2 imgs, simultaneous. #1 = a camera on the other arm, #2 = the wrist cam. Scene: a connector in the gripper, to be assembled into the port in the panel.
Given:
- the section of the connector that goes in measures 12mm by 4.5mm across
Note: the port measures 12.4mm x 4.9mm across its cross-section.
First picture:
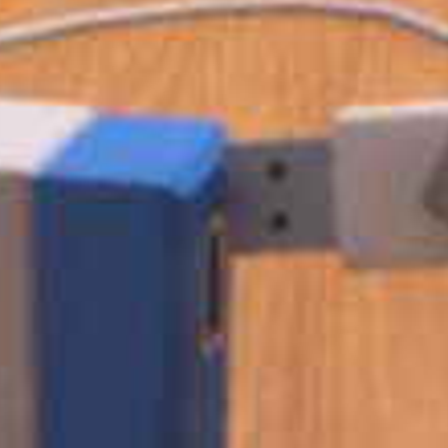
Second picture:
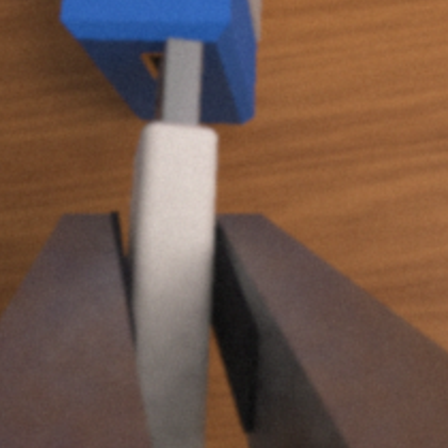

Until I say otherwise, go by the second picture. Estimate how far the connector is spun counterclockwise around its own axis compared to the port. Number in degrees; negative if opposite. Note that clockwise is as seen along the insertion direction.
-14
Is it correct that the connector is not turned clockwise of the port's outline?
No
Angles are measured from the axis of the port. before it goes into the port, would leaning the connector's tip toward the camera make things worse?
no
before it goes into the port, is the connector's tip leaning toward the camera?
no
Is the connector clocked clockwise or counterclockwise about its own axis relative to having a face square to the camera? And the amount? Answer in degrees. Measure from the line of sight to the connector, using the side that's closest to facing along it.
clockwise, 6°
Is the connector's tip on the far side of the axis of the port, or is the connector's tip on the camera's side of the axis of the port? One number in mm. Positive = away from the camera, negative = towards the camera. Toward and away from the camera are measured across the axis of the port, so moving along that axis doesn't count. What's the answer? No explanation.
-9
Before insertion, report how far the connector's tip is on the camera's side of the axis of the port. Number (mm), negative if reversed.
9
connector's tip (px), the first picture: (229, 198)
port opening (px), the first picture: (213, 285)
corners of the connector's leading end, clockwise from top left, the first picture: (220, 141), (232, 139), (238, 254), (227, 257)
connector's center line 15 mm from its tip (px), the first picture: (374, 189)
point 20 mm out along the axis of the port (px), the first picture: (405, 302)
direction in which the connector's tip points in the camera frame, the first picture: [-0.90, 0.01, 0.44]
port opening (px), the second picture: (171, 67)
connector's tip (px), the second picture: (179, 57)
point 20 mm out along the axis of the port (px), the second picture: (162, 210)
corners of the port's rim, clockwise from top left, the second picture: (147, 54), (183, 55), (193, 79), (161, 78)
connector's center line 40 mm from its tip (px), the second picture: (159, 381)
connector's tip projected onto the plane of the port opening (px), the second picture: (179, 50)
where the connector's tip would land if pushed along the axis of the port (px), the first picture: (220, 197)
